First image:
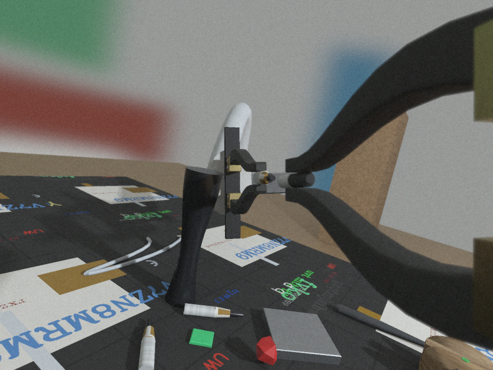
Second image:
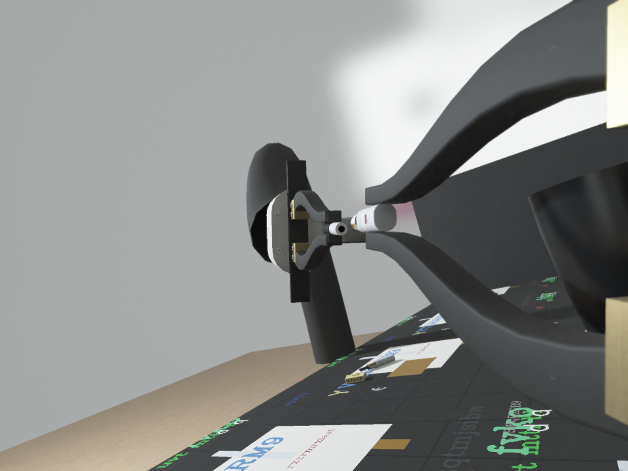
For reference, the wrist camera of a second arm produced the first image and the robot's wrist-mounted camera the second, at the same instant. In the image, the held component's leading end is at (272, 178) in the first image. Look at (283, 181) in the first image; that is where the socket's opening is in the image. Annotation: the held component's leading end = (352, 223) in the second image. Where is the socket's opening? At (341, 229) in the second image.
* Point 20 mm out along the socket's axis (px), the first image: (272, 182)
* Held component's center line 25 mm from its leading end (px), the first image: (265, 177)
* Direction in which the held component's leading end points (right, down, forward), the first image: [0.13, 0.02, -0.99]
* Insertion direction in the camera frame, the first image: [0.23, -0.03, -0.97]
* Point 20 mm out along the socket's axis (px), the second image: (352, 229)
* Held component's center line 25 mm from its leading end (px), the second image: (364, 221)
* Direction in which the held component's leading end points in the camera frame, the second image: [-0.12, 0.02, 0.99]
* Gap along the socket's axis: 23.7 mm
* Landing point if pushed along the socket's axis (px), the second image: (339, 223)
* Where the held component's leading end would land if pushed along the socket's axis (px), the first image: (285, 176)

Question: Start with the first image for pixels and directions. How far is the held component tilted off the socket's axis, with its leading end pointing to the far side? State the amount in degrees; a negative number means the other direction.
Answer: -6

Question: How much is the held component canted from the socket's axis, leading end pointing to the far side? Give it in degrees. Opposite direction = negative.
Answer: -6

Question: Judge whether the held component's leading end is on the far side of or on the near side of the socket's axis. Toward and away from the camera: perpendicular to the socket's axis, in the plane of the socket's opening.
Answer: Far side

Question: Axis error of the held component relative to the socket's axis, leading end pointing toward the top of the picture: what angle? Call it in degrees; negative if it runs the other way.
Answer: -2
